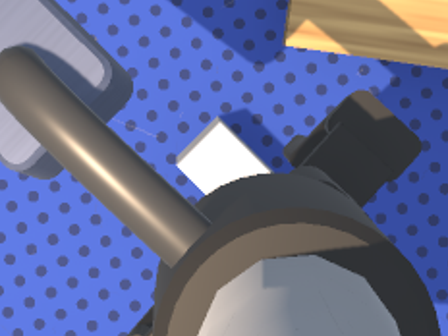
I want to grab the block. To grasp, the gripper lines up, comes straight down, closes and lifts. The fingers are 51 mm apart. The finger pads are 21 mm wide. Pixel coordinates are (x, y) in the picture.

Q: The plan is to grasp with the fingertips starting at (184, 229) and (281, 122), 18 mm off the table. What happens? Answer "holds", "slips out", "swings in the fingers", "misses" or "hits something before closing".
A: holds
